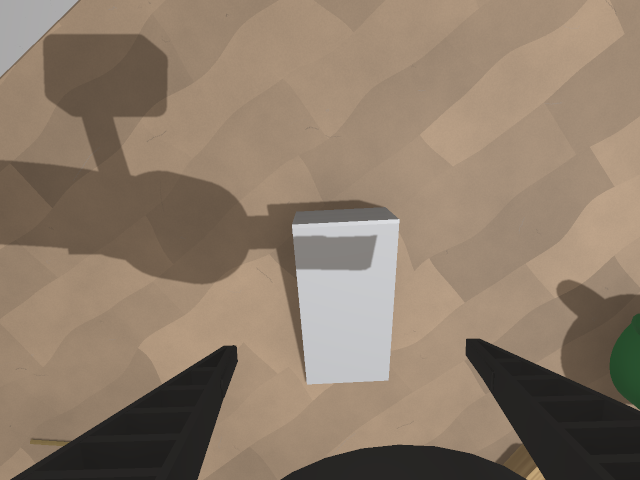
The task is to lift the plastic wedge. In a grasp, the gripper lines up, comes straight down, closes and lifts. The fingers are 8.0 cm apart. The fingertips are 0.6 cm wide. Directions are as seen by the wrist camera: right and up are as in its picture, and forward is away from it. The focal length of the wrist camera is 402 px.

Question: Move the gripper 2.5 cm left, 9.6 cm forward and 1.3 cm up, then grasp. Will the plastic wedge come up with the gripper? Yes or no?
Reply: No

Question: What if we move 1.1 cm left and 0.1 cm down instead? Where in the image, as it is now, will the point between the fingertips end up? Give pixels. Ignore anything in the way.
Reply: (321, 352)

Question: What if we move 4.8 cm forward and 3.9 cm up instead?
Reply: (343, 238)
